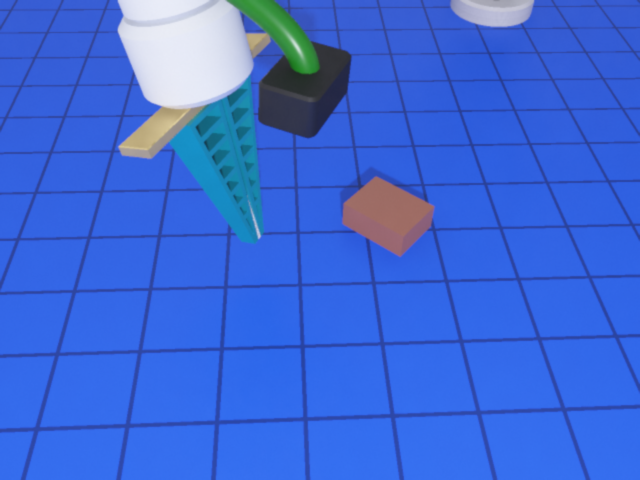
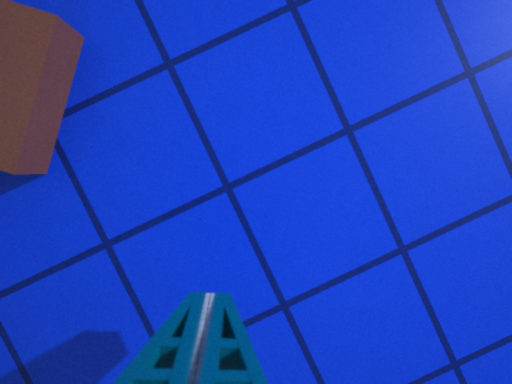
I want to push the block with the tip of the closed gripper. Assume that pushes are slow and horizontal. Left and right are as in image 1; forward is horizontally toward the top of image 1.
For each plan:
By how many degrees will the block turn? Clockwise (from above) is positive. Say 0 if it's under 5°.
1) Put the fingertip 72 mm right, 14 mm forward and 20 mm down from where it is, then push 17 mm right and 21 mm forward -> 0
